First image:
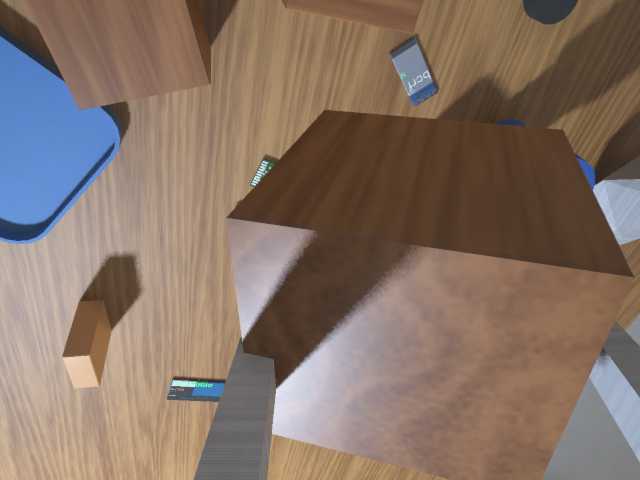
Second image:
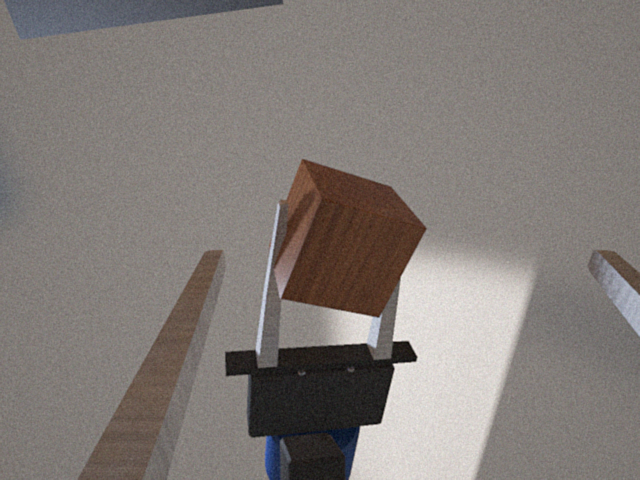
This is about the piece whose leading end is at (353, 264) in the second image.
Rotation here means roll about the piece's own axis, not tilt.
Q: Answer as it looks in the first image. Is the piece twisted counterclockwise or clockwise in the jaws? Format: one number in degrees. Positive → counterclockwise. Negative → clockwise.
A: -16
